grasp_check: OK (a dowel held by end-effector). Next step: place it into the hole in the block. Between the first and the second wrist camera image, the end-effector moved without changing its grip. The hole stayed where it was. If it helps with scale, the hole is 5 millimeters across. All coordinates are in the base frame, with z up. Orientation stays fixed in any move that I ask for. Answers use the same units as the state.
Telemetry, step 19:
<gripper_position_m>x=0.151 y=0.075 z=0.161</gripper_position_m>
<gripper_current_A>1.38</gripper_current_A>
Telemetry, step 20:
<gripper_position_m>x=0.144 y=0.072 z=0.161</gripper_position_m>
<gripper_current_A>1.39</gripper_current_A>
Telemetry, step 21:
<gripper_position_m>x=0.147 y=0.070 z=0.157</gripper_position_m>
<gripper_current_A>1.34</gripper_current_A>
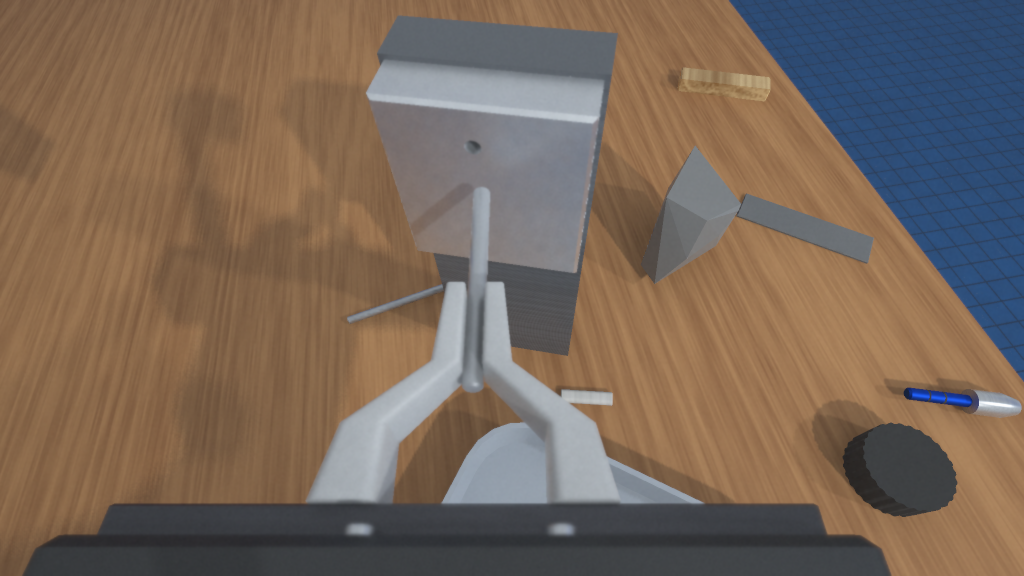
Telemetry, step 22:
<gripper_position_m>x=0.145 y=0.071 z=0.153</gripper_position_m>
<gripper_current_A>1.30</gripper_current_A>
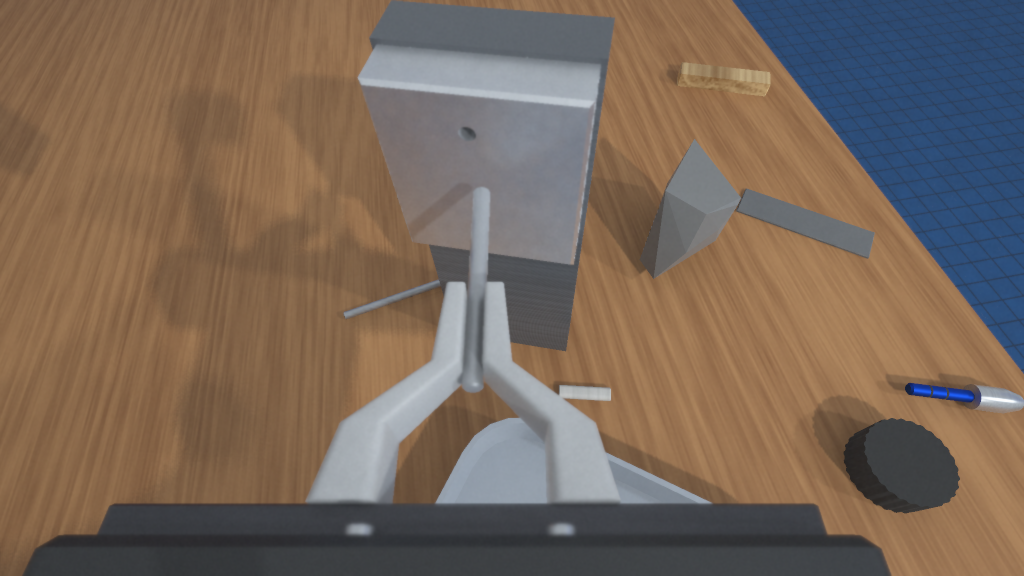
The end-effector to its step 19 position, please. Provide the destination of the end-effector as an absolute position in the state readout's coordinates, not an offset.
x=0.151 y=0.075 z=0.161

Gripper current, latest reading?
1.30 A
